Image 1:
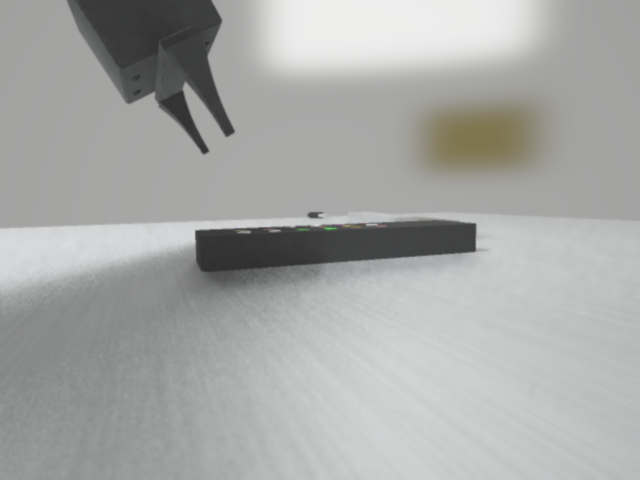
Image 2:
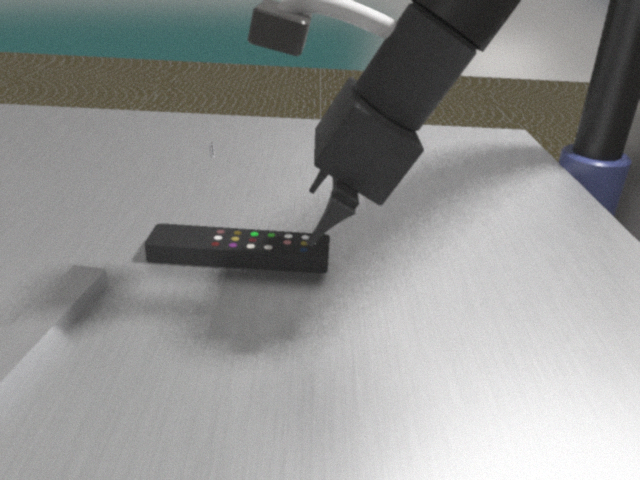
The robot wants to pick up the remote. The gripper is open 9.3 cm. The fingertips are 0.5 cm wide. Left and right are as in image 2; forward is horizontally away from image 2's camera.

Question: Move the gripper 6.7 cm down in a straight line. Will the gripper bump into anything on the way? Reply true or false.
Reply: true
